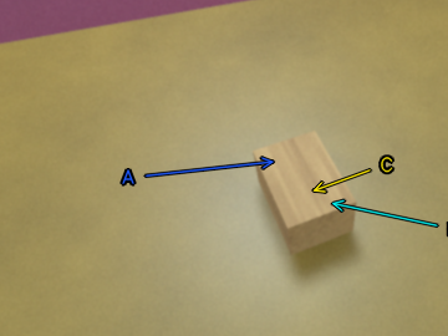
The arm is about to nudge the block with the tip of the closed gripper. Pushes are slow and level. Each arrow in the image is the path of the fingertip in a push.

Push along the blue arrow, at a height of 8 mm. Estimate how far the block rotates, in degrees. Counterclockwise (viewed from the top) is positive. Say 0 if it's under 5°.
-28
